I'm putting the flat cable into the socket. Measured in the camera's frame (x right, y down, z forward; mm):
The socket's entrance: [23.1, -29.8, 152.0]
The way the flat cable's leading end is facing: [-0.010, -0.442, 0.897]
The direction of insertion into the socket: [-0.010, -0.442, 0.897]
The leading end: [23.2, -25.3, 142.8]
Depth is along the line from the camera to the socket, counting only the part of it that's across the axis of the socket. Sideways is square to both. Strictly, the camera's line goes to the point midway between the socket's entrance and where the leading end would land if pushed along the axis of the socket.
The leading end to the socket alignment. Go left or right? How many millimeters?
0.0 mm
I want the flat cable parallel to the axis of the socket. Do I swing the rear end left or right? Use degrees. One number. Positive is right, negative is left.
0.0
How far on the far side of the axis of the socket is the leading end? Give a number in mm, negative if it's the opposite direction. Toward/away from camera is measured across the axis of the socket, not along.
0.0
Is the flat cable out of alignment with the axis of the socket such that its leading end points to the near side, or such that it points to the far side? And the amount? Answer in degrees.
0.0 degrees
